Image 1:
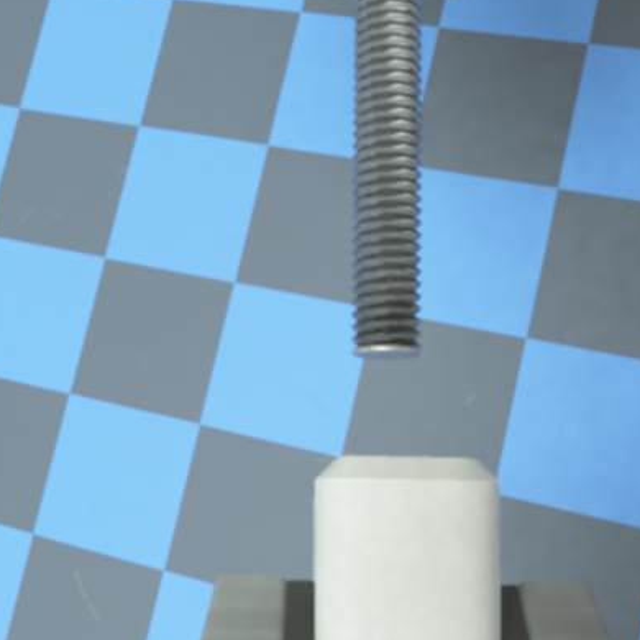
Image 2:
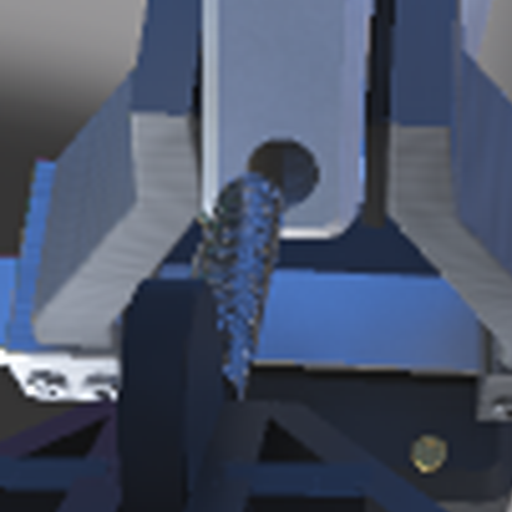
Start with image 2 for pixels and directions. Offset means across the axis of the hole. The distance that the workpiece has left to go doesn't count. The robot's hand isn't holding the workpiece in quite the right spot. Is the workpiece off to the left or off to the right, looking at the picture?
It's off to the left.
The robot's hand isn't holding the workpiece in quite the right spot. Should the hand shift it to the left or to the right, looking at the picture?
It should shift it to the right.
